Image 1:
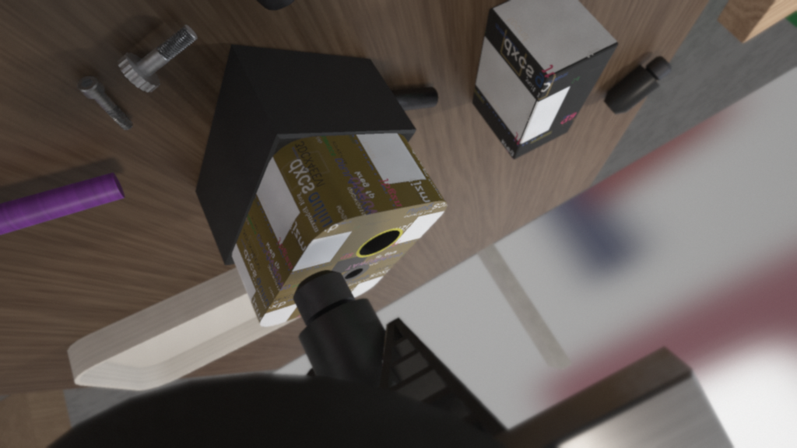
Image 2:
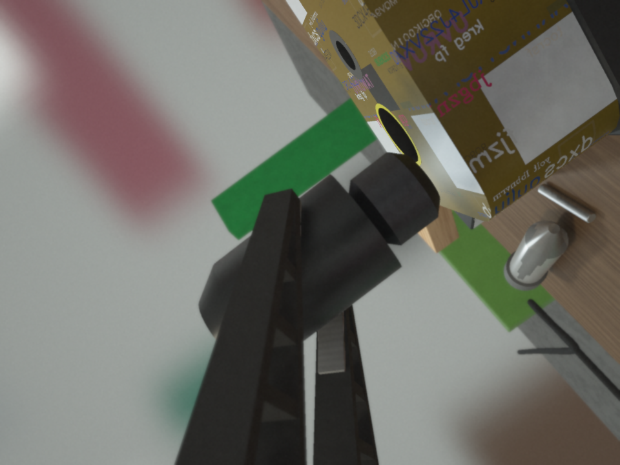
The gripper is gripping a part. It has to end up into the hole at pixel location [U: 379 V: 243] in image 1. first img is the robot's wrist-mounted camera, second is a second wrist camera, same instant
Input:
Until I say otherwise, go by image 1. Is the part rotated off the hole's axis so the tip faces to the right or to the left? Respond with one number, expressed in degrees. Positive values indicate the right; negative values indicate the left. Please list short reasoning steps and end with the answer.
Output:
Tip at (314, 280)
30 mm back along its center line: (359, 367)
If it were straight, that would be at (356, 369)
The difference has a component of 3.3 px to the right
At about 3.56 px/mm, that's 3.3 / 3.56 = 0.9 mm
Its tail end leans asin(0.9 / 30) = 2° that way, so its tip points to the left
Answer: -2
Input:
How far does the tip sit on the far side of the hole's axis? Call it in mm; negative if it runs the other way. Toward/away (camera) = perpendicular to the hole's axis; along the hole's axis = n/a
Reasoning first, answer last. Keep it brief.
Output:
Image 1: tip at (314, 280), hole at (379, 243)
Image 2: tip at (421, 177), hole at (398, 135)
Let g be the gap along the axis, d the offset away from image 1's camera, and s the offset to the right in image 1
s ≈ -25.3 mm
In image 1 it looks 0.3 mm out along the axis: 0.95 g + 0.32 d + 0.03 s = 0.3
In image 2 it looks 9.6 mm across the axis (down is positive): -0.9 d + 0.43 s = 9.6
Solving: g = 8.8 mm, d = -22.8 mm
Answer: -22.8
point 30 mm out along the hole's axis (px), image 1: (418, 313)
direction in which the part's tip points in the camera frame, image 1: [-0.50, -0.80, 0.34]
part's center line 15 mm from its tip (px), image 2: (361, 223)
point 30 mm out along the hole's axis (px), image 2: (305, 202)
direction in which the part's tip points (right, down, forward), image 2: [0.79, -0.61, -0.04]
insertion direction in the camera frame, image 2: [0.81, -0.59, -0.02]
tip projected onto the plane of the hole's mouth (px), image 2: (456, 151)
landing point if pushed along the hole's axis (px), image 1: (303, 256)
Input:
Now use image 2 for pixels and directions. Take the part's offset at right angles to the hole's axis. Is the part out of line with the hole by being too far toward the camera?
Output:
Yes
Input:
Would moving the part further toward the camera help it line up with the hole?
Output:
No
